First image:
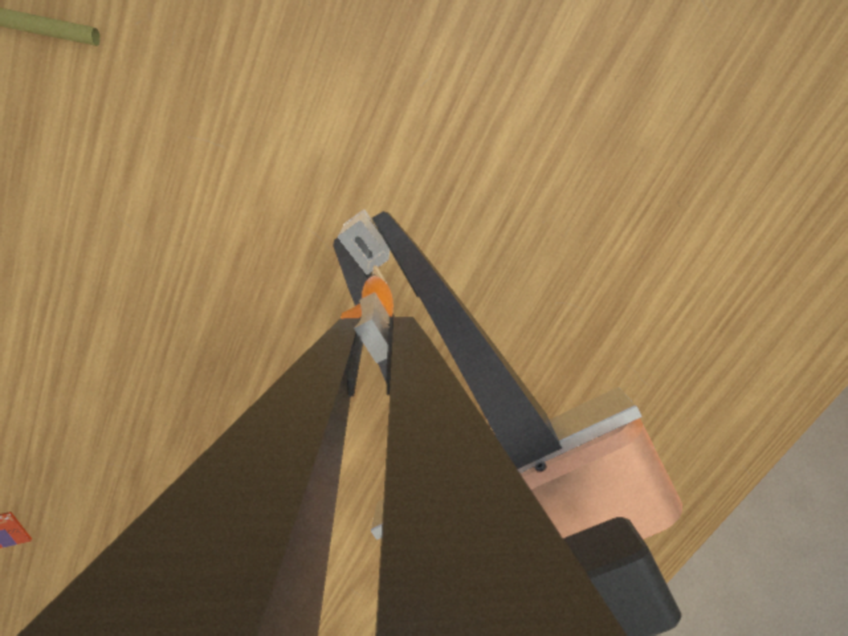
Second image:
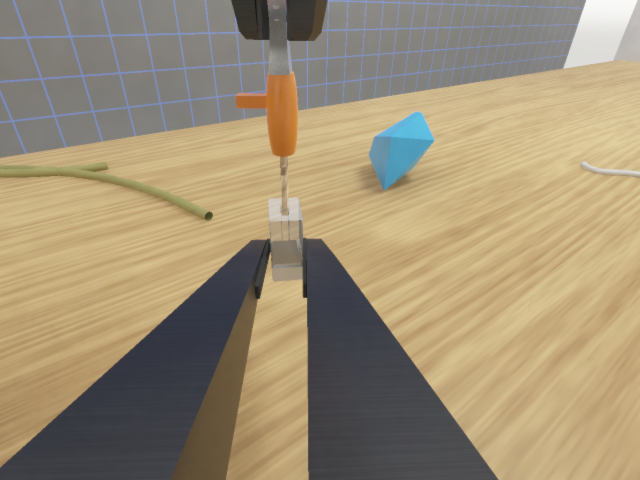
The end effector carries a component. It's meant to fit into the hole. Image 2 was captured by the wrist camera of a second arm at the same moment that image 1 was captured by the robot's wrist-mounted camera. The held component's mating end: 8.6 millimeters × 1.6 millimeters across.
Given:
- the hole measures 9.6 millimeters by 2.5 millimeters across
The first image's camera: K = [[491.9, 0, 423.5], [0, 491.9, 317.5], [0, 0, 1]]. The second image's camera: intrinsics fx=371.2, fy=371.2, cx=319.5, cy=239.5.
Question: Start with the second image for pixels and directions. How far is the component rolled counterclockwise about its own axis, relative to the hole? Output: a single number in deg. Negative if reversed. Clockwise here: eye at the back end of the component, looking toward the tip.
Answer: -7.0
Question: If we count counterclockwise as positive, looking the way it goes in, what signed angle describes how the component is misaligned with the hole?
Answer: -7.0°
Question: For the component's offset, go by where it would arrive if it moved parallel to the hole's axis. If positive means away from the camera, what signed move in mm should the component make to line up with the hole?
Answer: +10.4 mm
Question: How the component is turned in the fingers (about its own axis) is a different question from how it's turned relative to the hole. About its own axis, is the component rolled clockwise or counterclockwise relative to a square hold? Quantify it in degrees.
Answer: 27.2° counterclockwise
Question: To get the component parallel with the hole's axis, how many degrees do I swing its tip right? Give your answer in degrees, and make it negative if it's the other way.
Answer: 0.0
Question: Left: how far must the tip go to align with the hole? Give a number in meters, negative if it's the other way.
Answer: 0.0003
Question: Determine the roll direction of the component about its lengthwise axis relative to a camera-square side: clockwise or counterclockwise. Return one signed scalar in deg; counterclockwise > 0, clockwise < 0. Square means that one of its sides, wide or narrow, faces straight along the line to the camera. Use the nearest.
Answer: -4.9
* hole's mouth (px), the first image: [363, 247]
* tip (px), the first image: [380, 275]
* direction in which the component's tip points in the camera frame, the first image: [-0.05, -0.37, 0.93]
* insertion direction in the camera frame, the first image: [-0.05, -0.37, 0.93]
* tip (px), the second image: [285, 202]
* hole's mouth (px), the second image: [284, 208]
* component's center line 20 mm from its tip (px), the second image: [283, 135]
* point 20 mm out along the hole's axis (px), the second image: [282, 149]
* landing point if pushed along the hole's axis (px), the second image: [286, 223]
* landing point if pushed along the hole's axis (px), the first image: [380, 270]
